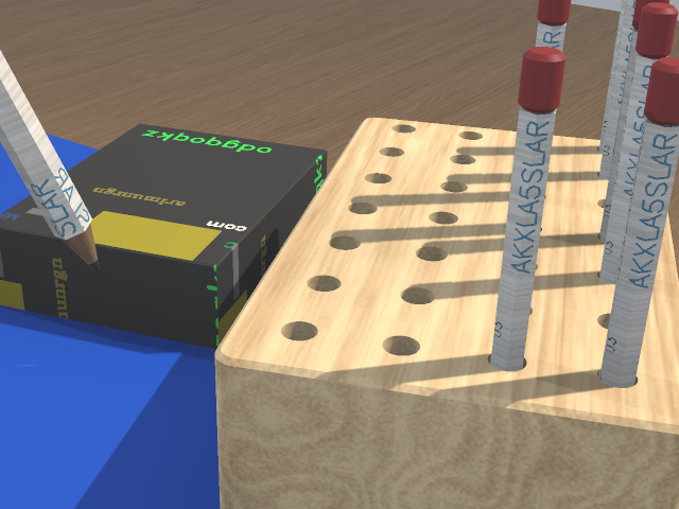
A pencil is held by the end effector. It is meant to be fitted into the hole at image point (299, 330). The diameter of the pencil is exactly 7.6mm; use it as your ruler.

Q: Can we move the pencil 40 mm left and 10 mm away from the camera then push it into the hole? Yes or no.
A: No. That move goes the wrong way. Swing the pencil's rear end 20° right and 6° away from the camera, pivoting on its leading end. Shift the pencil 40 mm right and 10 mm away from the camera. Then slide it straight in.
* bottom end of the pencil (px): x=98, y=271
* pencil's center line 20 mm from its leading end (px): x=50, y=186
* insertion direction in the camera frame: [-0.03, 0.89, 0.45]
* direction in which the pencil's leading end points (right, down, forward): [0.30, 0.78, 0.56]
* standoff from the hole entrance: 22 mm
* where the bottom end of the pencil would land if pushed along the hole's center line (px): x=106, y=366
